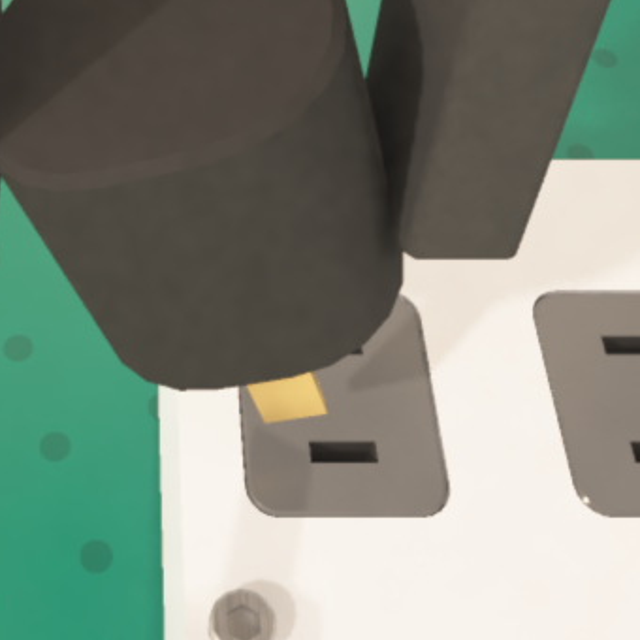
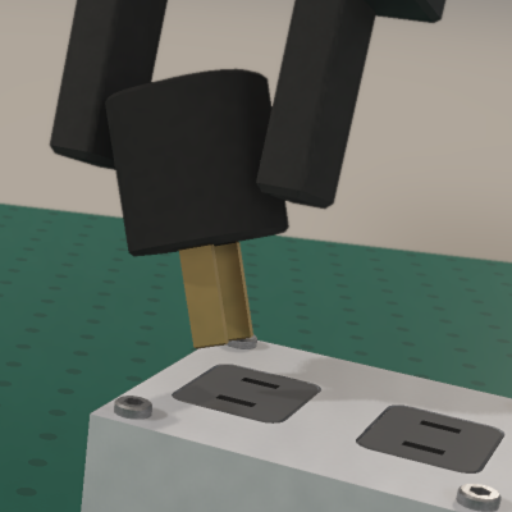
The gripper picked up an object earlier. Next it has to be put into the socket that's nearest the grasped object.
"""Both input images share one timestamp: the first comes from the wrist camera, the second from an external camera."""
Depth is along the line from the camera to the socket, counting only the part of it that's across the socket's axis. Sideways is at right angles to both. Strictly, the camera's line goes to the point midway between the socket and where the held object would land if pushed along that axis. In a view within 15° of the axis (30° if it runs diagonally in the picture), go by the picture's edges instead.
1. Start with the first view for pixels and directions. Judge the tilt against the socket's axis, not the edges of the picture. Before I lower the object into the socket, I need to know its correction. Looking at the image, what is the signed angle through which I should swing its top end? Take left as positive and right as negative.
-21°
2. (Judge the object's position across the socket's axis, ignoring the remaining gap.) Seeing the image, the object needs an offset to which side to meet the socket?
The right
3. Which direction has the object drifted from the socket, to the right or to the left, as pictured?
It has drifted to the left.
